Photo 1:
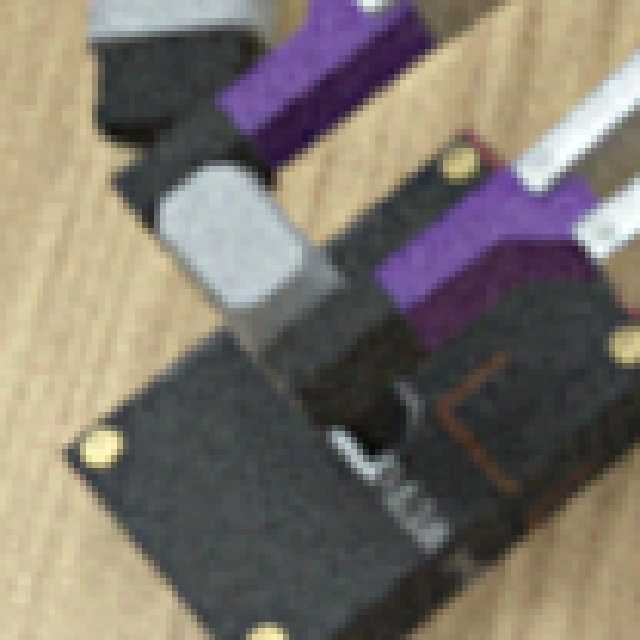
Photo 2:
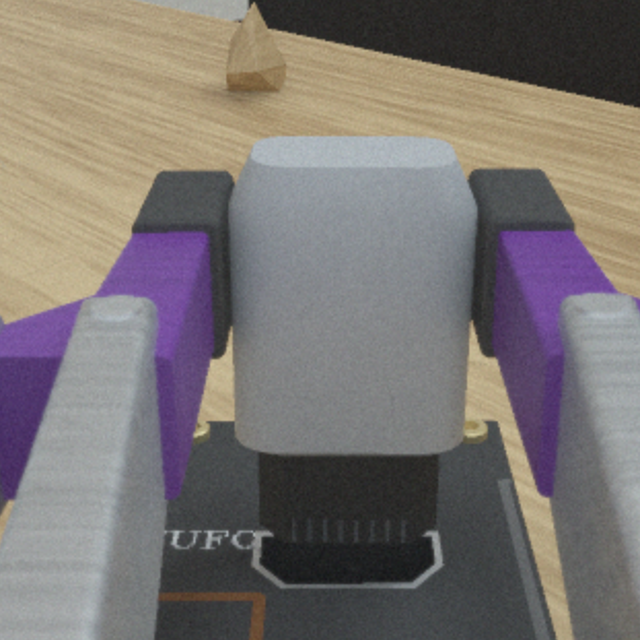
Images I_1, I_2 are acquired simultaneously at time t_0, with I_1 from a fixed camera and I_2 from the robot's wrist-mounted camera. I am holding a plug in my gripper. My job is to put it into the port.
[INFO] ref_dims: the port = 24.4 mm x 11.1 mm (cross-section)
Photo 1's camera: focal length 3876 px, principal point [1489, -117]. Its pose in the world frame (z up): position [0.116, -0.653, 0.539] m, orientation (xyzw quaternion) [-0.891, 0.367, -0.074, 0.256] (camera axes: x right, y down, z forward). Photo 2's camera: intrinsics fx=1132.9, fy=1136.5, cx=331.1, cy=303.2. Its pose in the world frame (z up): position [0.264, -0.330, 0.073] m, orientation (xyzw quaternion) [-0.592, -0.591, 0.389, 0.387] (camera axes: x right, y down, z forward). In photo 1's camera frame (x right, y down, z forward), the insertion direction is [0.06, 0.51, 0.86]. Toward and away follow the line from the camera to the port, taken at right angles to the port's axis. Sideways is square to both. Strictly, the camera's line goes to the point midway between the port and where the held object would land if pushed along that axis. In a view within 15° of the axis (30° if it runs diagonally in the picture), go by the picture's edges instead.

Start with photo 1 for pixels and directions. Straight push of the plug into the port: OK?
Yes. It's lined up and straight, so guide it straight in.
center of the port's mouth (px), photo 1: [354, 395]
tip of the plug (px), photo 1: [343, 379]
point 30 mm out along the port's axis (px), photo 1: [294, 316]
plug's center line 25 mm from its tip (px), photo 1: [290, 312]
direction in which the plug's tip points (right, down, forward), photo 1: [0.06, 0.52, 0.85]
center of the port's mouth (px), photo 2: [347, 559]
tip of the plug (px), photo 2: [347, 522]
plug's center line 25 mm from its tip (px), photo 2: [350, 357]
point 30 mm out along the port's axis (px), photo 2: [347, 365]
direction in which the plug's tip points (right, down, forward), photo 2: [-0.01, 0.92, 0.40]
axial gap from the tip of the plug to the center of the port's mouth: 6.1 mm
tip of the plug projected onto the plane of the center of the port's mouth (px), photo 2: [347, 559]
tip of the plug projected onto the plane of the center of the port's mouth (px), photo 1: [354, 394]
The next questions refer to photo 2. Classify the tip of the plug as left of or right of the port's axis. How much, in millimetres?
0.0 mm
